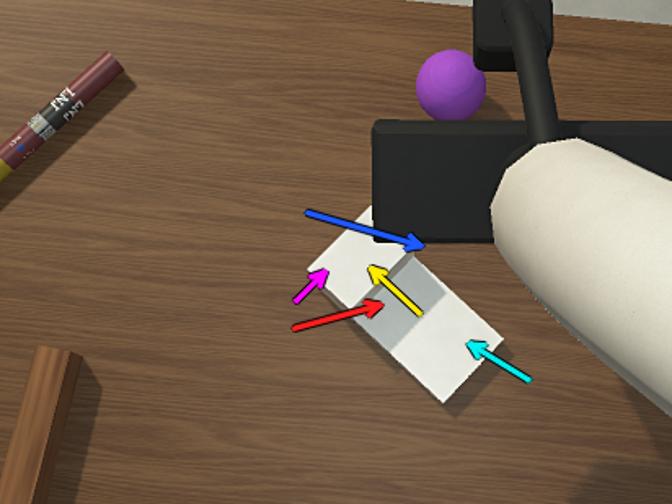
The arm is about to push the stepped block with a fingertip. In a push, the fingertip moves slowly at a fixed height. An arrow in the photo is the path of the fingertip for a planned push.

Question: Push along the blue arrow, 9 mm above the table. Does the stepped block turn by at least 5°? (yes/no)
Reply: yes
